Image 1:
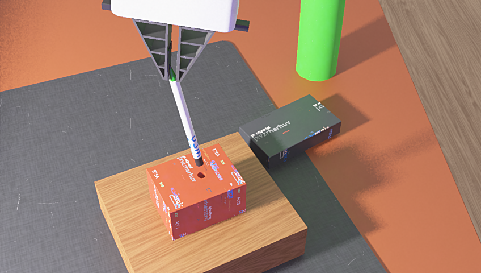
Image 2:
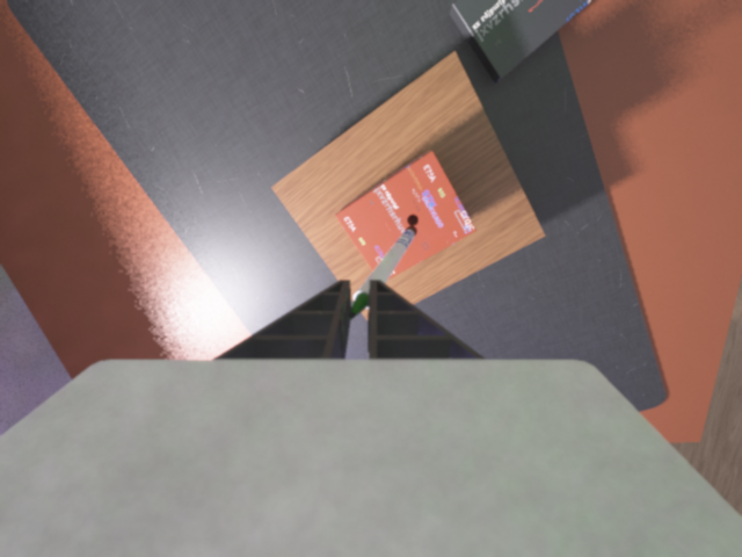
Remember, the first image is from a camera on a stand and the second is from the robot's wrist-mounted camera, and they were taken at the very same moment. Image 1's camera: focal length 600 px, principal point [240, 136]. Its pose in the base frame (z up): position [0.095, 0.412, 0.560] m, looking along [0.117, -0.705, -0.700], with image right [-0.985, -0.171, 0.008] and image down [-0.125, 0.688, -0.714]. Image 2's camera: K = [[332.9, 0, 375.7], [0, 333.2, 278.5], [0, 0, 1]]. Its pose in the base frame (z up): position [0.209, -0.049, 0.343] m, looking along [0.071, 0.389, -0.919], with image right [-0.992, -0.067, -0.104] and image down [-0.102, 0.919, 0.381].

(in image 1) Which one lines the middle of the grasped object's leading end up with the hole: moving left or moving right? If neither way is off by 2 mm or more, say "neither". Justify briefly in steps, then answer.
Leading end at [199, 164], hole at [201, 174]
Gap along the axis ≈ 19.7 mm
Pushed straight in, it lands at [200, 177]
Its miss has a component of 1.0 px left
Scale that way ≈ 0.96 px/mm
Offset = 1.0 / 0.96 = 1.0 mm
Answer: neither

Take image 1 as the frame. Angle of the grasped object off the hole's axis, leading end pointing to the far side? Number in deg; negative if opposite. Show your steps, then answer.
Leading end at [199, 164]
50 mm back along its center line: [189, 128]
If it were straight, that would be at [197, 128]
The difference has a component of 0.8 px to the far side
At about 0.72 px/mm, that's 0.8 / 0.72 = 1.1 mm
Its rear end leans asin(1.1 / 50) = 1° that way, so its leading end points to the near side
Answer: -1

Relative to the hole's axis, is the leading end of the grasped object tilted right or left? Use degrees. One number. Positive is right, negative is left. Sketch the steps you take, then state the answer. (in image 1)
Leading end at [199, 164]
50 mm back along its center line: [189, 128]
If it were straight, that would be at [197, 128]
The difference has a component of 8.8 px left
At about 1.05 px/mm, that's 8.8 / 1.05 = 8.4 mm
Its rear end leans asin(8.4 / 50) = 10° that way, so its leading end points right
Answer: +10

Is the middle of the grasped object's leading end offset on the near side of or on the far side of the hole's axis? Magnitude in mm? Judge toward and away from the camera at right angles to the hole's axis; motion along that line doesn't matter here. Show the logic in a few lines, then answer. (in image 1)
Image 1: leading end at [199, 164], hole at [201, 174]
Image 2: leading end at [411, 230], hole at [412, 220]
Let g be the gap along the axis, d the offset away from image 1's camera, and s the offset to the right in image 1
s ≈ -1.1 mm
In image 1 it looks 10.9 mm out along the axis: 0.67 g + 0.74 d = 10.9
In image 2 it looks 7.3 mm out along the axis: 0.22 g - 0.96 d - 0.16 s = 7.3
Solving: g = 19.5 mm, d = -2.9 mm
Answer: near side, 2.9 mm
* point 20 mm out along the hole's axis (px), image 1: [200, 161]
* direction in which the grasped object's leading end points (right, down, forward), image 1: [0.16, 0.71, 0.69]
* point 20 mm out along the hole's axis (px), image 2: [412, 226]
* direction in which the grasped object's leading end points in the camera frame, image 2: [0.27, -0.38, 0.88]
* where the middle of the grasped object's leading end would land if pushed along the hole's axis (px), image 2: [412, 224]

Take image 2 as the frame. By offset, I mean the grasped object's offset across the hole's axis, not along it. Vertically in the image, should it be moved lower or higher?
Higher

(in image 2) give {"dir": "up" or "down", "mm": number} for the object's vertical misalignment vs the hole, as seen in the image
{"dir": "down", "mm": 3.2}

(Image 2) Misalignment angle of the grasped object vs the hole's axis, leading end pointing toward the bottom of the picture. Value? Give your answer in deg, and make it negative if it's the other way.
-1
